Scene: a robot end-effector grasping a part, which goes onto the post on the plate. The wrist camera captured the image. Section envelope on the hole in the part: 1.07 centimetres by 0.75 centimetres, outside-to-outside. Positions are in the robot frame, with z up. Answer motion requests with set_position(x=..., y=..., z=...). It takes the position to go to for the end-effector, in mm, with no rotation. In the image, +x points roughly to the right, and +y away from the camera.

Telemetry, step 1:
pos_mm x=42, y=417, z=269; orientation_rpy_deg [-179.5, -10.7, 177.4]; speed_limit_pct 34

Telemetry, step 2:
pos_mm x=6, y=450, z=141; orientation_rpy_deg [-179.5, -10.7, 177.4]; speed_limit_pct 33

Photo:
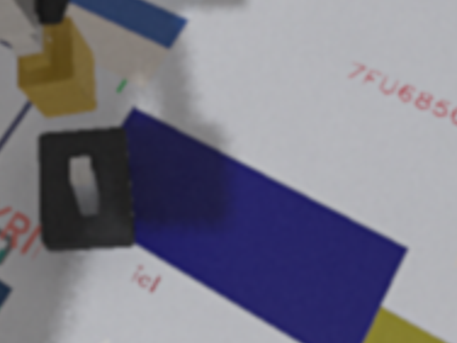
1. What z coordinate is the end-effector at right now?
141 mm

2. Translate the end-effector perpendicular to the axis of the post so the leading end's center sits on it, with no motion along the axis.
set_position(x=3, y=442, z=141)
